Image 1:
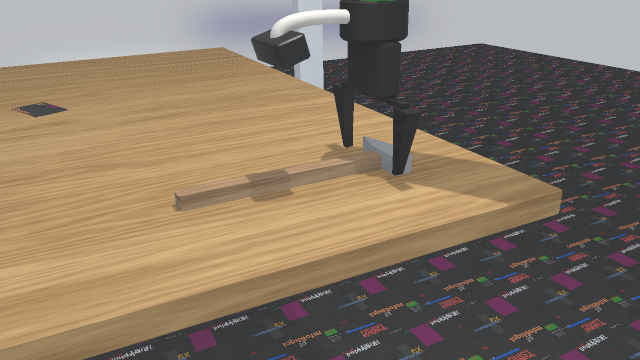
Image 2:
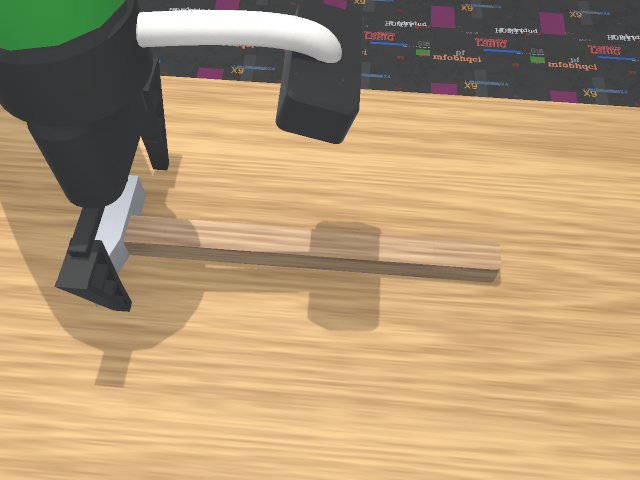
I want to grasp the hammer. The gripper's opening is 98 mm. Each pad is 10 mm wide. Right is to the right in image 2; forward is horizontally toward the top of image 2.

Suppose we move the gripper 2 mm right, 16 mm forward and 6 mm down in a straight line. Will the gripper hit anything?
No
